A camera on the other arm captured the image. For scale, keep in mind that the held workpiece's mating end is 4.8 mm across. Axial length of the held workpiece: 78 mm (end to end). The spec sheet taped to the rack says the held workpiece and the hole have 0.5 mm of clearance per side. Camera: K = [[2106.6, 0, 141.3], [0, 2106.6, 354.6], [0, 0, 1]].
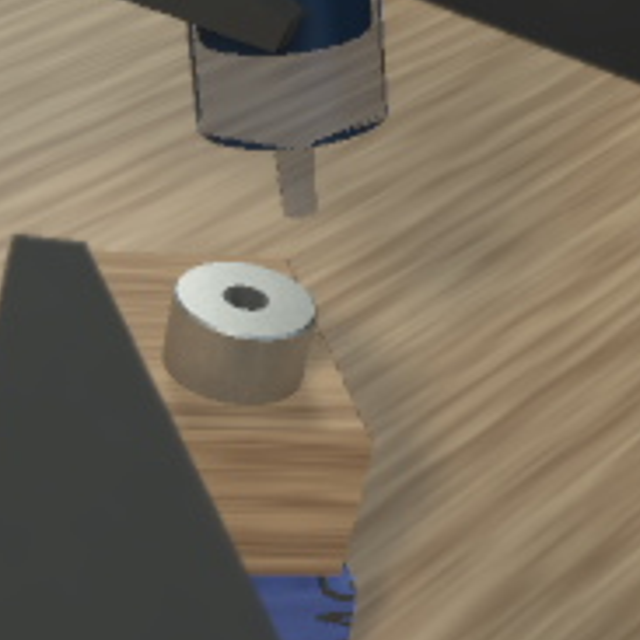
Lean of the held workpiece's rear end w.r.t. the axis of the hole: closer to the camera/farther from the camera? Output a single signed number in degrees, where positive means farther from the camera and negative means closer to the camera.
6

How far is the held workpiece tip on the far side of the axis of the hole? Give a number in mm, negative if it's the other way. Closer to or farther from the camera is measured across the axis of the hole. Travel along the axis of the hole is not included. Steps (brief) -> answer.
Leading end at (299, 212), hole at (246, 297)
Gap along the axis ≈ 11.4 mm
Pushed straight in, it lands at (282, 294)
Its miss has a component of 10.5 px farther from the camera
Scale that way ≈ 4.11 px/mm
Offset = 10.5 / 4.11 = 2.6 mm
Final answer: 2.6

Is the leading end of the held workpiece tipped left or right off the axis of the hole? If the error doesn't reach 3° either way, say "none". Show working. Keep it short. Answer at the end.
Leading end at (299, 212)
10 mm back along its center line: (293, 131)
If it were straight, that would be at (315, 136)
The difference has a component of 23.2 px left
At about 8.66 px/mm, that's 23.2 / 8.66 = 2.7 mm
Its rear end leans asin(2.7 / 10) = 16° that way, so its leading end points right
Final answer: right

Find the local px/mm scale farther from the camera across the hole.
4.1

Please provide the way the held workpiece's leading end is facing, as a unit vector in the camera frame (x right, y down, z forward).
[0.11, 0.90, 0.41]

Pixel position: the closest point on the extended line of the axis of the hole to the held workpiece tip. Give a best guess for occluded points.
(262, 214)

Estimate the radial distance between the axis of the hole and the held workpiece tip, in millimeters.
4.9 mm

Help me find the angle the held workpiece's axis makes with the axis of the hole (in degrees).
16°
